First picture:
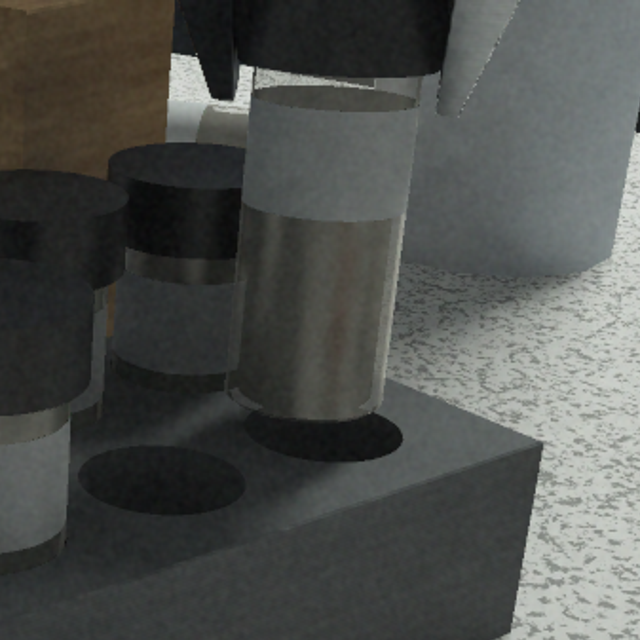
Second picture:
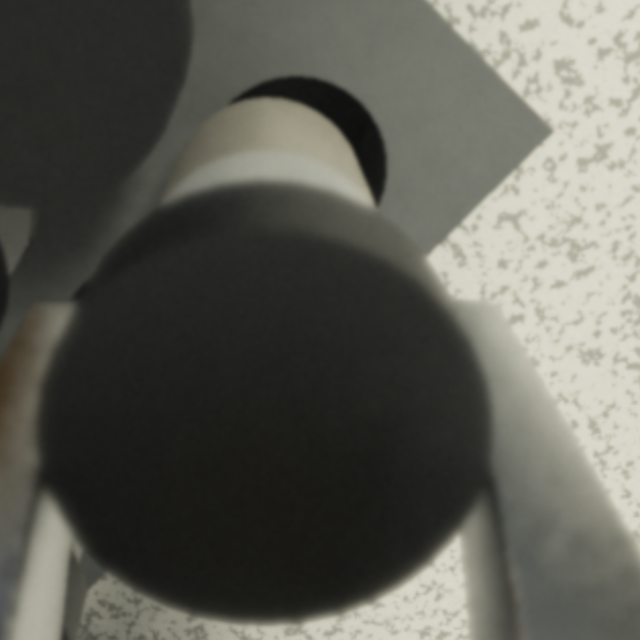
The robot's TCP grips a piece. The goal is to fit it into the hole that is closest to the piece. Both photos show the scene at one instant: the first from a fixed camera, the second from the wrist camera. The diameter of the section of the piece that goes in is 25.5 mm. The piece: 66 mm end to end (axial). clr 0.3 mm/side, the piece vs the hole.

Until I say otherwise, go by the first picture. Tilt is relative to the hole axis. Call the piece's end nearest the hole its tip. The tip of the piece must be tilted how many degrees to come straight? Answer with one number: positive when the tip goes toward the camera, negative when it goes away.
-4°
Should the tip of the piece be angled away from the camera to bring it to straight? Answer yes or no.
yes
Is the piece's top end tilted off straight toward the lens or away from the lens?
Away from the lens, 4 degrees.
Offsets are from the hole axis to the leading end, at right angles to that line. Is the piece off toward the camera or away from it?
toward
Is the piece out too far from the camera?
No
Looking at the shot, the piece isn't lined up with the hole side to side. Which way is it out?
Left
